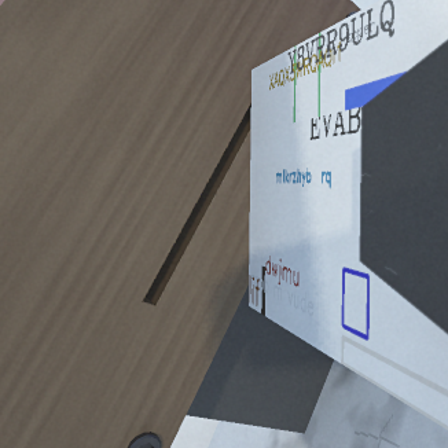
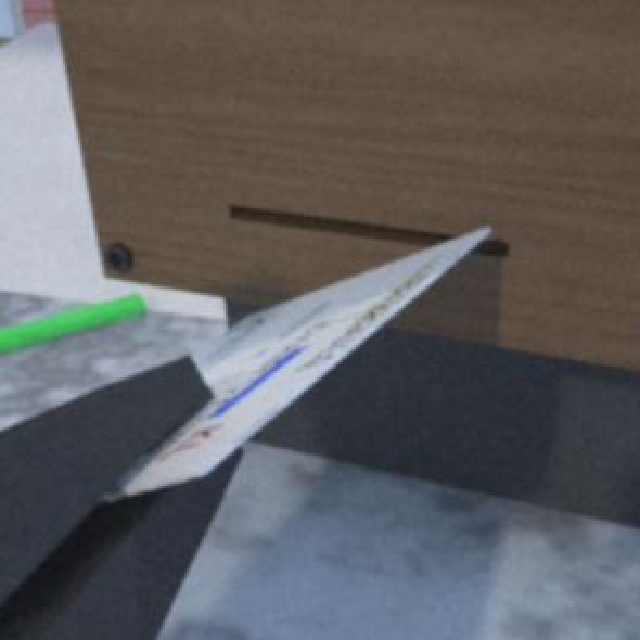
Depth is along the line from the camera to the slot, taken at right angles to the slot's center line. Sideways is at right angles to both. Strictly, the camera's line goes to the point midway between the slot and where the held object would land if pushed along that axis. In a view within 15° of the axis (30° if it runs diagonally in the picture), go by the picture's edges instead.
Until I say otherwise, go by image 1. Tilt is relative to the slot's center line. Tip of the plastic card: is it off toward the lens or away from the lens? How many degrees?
Away from the lens, 3°

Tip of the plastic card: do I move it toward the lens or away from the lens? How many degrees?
Toward the lens, 3°

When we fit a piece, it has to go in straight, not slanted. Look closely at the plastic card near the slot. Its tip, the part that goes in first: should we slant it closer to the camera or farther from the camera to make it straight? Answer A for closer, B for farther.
A

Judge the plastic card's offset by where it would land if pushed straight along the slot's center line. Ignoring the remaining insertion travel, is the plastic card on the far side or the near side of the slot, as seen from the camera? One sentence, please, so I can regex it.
It is on the far side.

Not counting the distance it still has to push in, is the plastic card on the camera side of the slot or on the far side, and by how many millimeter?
On the far side, 6.4 mm.

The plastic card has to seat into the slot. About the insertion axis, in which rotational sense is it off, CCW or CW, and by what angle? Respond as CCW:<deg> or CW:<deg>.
CCW:26

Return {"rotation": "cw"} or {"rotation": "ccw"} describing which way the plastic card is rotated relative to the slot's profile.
{"rotation": "ccw"}

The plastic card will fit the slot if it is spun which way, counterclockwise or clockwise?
clockwise
